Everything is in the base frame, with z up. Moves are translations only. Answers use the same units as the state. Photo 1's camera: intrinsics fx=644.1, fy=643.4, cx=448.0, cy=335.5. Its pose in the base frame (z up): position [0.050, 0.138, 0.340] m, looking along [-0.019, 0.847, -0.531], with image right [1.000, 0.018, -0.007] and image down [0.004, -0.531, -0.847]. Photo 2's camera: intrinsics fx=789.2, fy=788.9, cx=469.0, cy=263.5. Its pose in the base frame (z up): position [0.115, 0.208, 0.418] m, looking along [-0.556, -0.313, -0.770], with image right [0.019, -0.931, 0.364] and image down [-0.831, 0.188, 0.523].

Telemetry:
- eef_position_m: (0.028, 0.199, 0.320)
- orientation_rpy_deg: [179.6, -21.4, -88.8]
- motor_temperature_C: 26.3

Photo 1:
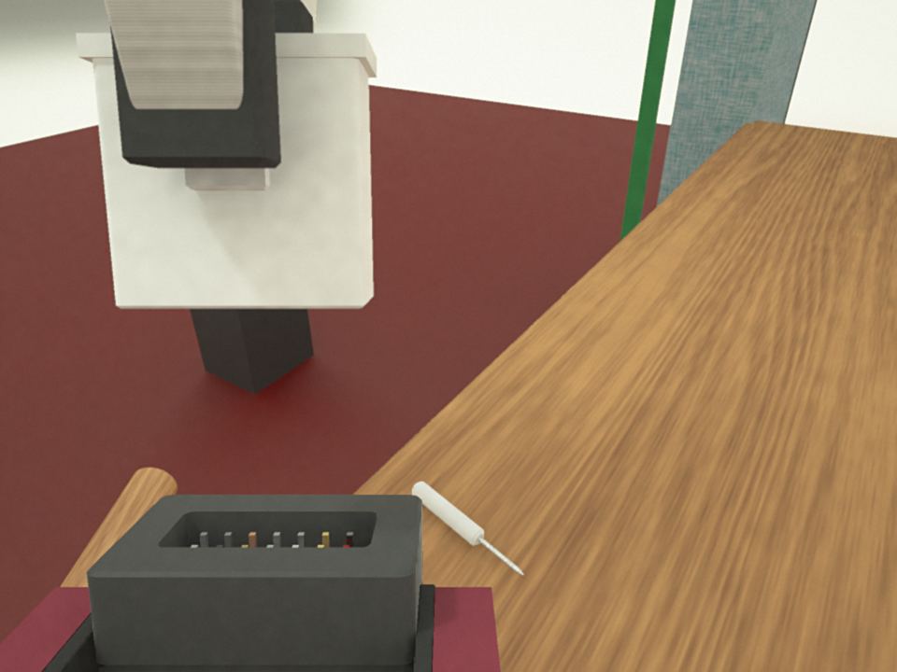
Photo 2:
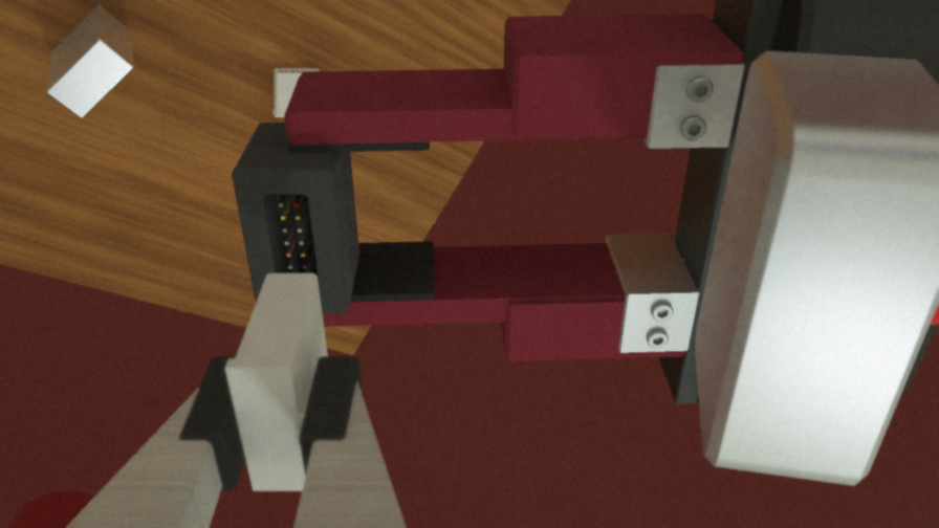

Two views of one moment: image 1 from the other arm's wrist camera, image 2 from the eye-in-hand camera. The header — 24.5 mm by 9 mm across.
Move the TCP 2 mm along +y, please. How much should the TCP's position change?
(0.000, 0.002, 0.000)
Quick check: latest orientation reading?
[179.6, -21.4, -88.8]
